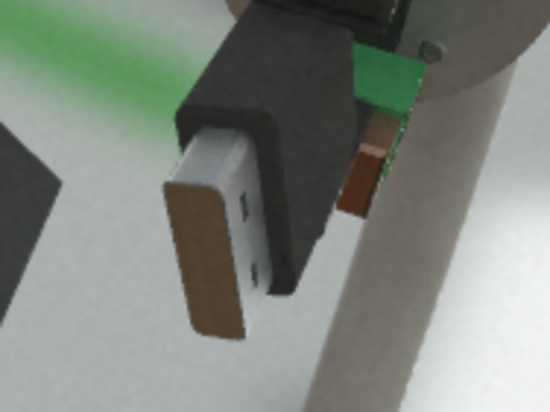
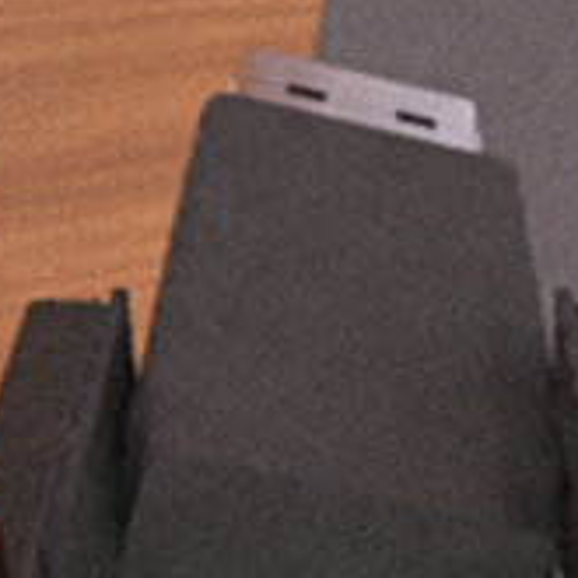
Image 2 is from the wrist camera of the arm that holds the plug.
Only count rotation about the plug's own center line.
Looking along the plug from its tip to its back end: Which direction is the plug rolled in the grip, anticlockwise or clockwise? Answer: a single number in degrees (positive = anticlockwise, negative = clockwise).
17

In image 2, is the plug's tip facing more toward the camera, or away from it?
away
